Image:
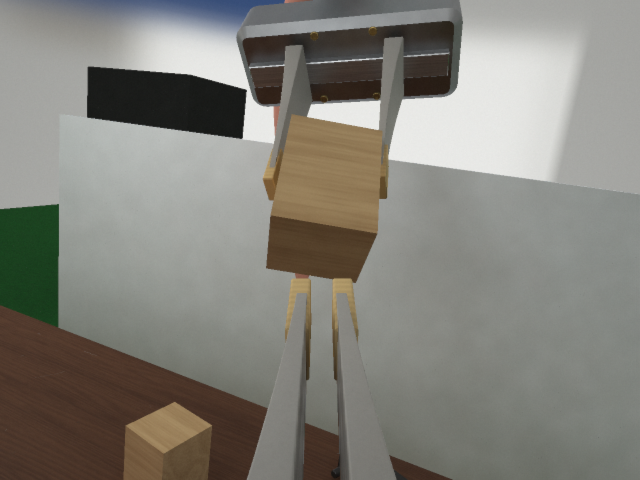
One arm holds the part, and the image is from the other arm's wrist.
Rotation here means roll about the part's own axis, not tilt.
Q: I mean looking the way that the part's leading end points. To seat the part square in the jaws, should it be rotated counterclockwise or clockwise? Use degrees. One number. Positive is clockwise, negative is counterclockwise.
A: 17
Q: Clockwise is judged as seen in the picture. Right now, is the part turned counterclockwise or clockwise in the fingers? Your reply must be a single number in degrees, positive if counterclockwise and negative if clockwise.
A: -17
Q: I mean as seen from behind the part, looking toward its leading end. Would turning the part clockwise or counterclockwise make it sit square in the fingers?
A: Clockwise
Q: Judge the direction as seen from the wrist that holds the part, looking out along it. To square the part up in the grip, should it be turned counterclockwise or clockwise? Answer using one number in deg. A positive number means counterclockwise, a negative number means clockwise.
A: -17
